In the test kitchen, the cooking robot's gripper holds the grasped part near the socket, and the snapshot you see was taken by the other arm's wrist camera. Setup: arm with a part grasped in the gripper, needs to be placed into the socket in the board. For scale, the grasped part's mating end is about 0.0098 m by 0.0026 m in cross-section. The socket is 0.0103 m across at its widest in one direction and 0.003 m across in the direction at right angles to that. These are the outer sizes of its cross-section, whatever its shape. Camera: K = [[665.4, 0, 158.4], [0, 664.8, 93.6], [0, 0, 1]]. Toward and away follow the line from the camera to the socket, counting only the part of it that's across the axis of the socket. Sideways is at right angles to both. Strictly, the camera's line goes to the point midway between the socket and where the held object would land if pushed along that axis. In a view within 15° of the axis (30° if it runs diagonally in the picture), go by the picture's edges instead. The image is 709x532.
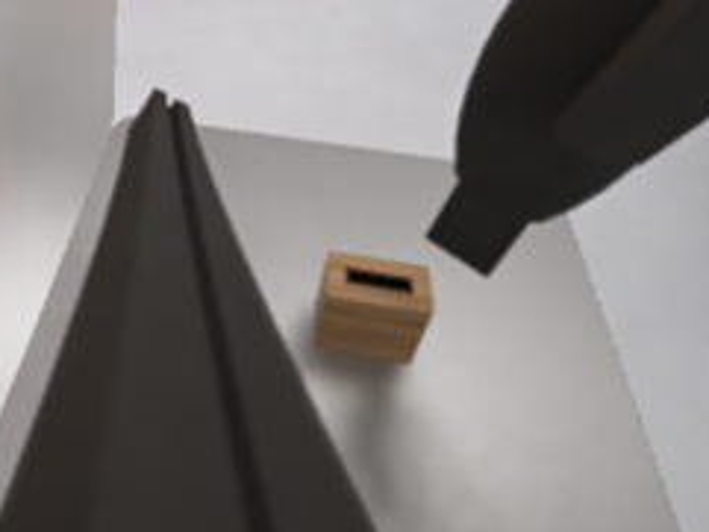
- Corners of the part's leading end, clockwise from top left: x=432, y=229, x=492, y=267, x=485, y=278, x=425, y=238
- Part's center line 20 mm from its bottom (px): x=520, y=161
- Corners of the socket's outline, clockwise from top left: x=346, y=267, x=411, y=278, x=413, y=294, x=346, y=282
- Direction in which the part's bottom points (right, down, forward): [-0.09, 0.74, 0.67]
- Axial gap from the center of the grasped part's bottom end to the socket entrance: 0.0106 m
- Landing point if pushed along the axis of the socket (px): x=438, y=296
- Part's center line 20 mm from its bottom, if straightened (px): x=503, y=153

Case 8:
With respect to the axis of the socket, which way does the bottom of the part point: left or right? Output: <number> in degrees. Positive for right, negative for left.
-6

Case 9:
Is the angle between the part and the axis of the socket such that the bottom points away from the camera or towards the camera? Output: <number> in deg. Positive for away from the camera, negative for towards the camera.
1

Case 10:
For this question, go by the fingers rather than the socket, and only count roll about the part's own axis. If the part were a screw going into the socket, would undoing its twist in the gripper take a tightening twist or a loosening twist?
It would take a loosening twist of 31 degrees.

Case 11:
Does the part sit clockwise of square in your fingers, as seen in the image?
Yes

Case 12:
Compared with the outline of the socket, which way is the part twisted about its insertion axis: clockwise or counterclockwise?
It's twisted clockwise.
